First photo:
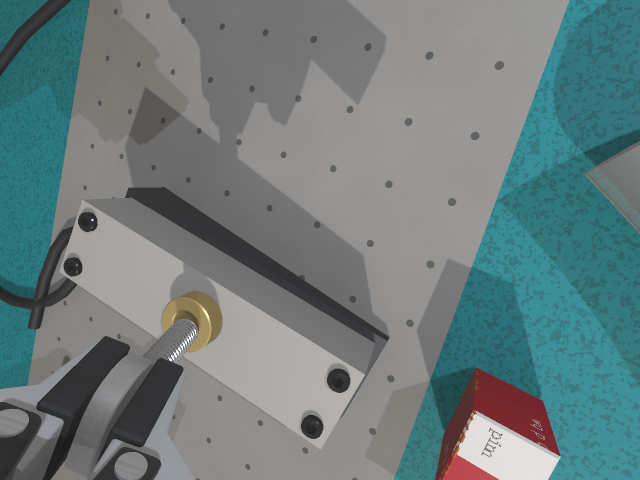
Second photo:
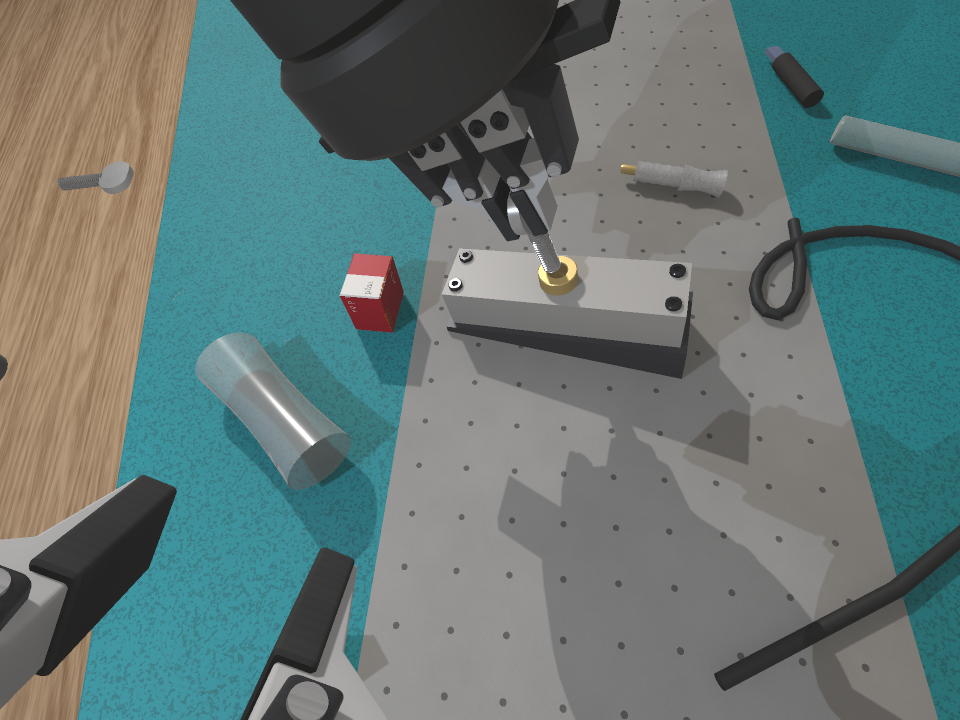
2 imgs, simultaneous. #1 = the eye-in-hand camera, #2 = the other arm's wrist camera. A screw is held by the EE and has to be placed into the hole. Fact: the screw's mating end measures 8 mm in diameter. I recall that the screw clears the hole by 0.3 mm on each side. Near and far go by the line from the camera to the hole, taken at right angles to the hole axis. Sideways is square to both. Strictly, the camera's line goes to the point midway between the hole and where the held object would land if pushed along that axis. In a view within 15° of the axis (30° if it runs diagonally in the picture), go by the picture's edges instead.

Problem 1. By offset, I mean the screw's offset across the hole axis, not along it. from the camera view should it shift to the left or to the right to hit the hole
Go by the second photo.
to the right
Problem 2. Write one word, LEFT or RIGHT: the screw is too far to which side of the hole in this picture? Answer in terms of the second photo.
LEFT
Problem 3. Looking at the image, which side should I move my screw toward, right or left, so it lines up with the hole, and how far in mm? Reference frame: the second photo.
Right, 1.9 mm
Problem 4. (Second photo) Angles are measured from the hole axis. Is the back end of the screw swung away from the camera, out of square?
Yes
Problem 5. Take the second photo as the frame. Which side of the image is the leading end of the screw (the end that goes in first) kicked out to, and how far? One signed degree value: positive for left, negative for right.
-12°
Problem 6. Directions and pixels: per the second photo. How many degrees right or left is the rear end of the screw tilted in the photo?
12° left.
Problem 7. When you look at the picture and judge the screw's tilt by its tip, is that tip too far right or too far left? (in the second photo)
The tip is too far right.
